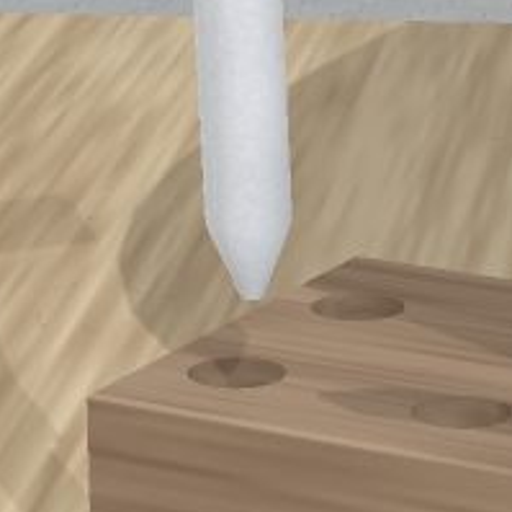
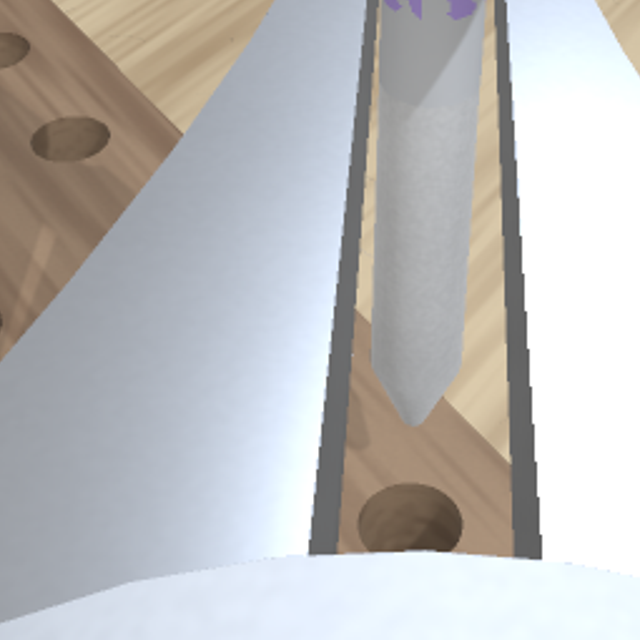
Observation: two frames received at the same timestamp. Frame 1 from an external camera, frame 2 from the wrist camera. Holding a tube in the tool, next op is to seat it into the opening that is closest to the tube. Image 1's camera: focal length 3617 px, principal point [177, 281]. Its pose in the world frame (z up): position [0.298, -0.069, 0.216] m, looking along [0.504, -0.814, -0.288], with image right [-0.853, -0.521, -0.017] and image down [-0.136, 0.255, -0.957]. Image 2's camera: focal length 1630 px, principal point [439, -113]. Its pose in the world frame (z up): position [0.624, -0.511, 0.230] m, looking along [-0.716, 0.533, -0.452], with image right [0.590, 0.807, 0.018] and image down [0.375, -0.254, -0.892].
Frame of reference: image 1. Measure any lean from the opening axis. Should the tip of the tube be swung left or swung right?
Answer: It should be swung left.
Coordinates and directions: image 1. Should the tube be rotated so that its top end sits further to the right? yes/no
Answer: yes
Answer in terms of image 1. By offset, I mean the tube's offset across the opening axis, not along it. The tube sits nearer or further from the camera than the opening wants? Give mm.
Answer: Nearer, 5 mm.
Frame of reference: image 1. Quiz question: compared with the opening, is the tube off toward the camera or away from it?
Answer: Toward it
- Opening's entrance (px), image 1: [236, 372]
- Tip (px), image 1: [252, 297]
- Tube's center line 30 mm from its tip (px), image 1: [240, 51]
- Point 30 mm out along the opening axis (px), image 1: [233, 134]
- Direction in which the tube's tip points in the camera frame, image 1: [0.05, 0.96, 0.27]
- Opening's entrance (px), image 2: [410, 523]
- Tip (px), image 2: [413, 417]
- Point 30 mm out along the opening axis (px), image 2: [412, 325]
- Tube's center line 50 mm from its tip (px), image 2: [430, 64]
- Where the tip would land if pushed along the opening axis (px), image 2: [412, 487]
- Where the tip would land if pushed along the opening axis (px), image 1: [253, 385]
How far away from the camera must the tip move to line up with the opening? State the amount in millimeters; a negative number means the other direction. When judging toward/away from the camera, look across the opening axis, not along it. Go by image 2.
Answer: -5
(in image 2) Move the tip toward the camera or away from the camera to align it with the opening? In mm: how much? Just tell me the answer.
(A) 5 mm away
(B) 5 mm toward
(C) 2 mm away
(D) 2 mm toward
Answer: B
